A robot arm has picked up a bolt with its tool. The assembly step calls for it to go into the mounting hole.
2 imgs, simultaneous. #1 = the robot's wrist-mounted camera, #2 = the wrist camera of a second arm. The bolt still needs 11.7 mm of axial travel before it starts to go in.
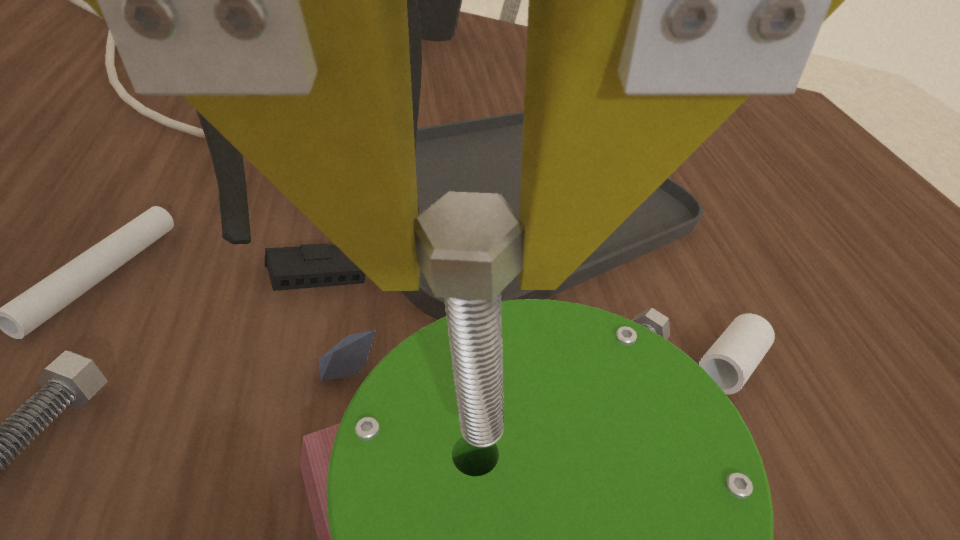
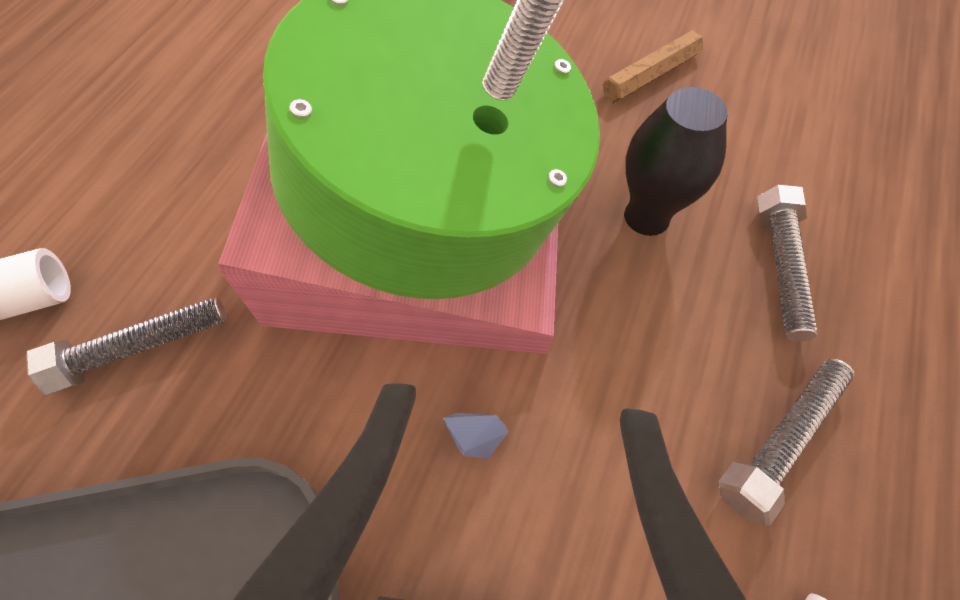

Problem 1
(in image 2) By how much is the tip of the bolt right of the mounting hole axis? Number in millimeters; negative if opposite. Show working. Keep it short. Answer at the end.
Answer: Tip at (498, 87), mounting hole at (490, 119)
Gap along the axis ≈ 11.7 mm
Pushed straight in, it lands at (486, 117)
Its miss has a component of 4.9 px left
Scale that way ≈ 3.37 px/mm
Offset = 4.9 / 3.37 = 1.5 mm
=> -1.5

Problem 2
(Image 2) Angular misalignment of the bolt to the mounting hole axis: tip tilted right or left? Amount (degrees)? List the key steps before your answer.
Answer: Tip at (498, 87)
20 mm back along its center line: (525, 30)
If it were straight, that would be at (522, 28)
The difference has a component of 3.9 px right
At about 4.02 px/mm, that's 3.9 / 4.02 = 1.0 mm
Its back end leans asin(1.0 / 20) = 3° that way, so its tip points left
=> 3° left

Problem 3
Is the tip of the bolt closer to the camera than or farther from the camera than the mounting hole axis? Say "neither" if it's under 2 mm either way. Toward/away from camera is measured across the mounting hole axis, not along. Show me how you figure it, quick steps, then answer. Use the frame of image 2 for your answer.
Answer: Image 2: tip at (498, 87), mounting hole at (490, 119)
Image 1: tip at (482, 428), mounting hole at (475, 454)
Let g be the gap along the axis, d the offset away from image 2's camera, and s the offset to the right in image 2
s ≈ -1.5 mm
In image 2 it looks 8.7 mm out along the axis: 0.72 g + 0.69 d = 8.7
In image 1 it looks 5.5 mm out along the axis: 0.47 g - 0.86 d - 0.19 s = 5.5
Solving: g = 11.7 mm, d = 0.4 mm
=> neither
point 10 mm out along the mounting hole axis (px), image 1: (475, 432)
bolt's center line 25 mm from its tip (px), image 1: (477, 361)
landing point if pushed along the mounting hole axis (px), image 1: (481, 454)
